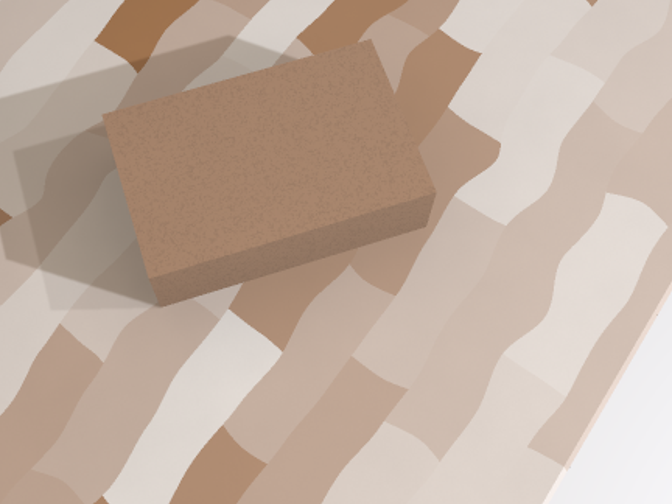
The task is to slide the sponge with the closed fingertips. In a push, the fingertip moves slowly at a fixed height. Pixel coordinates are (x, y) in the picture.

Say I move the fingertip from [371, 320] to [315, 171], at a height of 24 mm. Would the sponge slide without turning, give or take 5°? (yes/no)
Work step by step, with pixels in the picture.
In the picture, it goes mostly up.
The center of mass is at [267, 171]. Projected to the push's height, it's at [266, 159].
The push's line passes right of the center of mass.
Pushing up, right of the center of mass, turns it counterclockwise.
Answer: no
